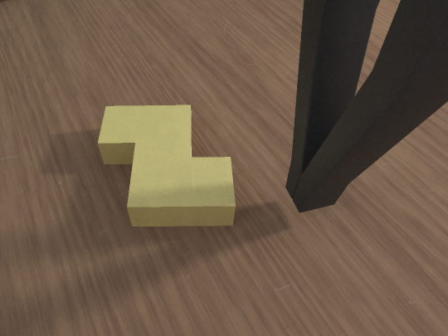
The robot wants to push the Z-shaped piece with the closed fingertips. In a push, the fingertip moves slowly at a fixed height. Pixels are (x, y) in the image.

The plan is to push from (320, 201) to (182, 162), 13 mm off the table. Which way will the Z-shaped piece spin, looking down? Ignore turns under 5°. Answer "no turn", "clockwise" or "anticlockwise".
no turn
